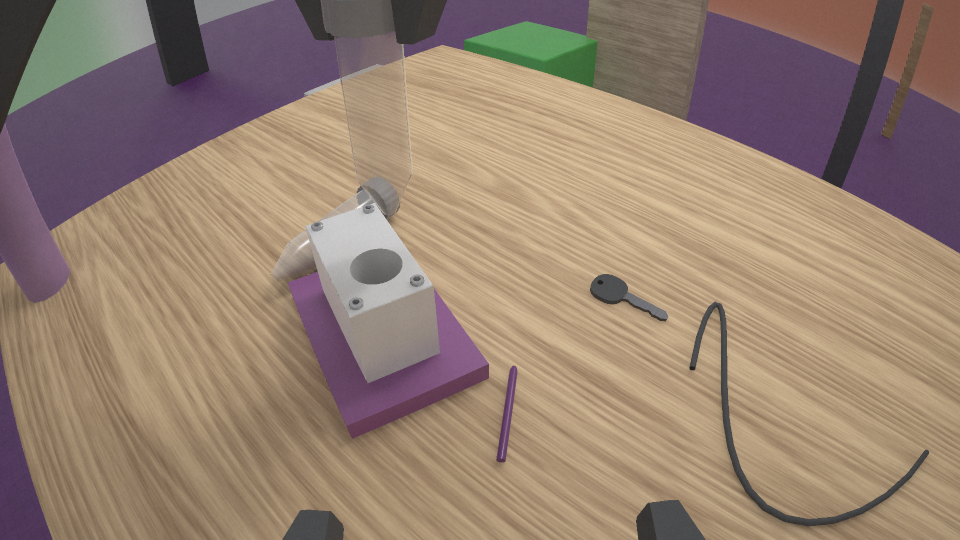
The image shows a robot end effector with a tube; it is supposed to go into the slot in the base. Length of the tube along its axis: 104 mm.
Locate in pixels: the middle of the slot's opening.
(376, 265)
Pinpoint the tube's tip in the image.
(389, 210)
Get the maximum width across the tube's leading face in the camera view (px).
13 px
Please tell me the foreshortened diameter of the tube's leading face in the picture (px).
9 px
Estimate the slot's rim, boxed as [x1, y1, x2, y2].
[349, 248, 402, 284]
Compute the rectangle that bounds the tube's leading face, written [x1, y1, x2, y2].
[382, 206, 396, 215]
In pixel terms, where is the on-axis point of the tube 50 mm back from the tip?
(377, 117)
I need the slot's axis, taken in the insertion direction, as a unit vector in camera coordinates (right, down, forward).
[0.00, 0.74, 0.67]
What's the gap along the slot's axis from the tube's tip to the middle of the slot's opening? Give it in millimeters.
22.9 mm
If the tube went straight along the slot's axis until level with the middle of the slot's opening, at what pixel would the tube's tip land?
(394, 248)
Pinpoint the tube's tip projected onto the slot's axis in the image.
(369, 227)
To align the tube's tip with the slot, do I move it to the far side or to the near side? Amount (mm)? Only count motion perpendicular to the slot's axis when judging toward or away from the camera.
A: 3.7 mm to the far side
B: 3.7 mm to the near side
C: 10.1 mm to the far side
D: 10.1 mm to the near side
D
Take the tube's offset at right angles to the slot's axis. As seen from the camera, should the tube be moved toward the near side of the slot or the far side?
near
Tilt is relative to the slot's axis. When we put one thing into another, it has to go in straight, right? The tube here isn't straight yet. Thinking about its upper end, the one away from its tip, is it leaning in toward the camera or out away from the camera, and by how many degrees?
In toward the camera, 6 degrees.
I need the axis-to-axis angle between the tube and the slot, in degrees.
6°
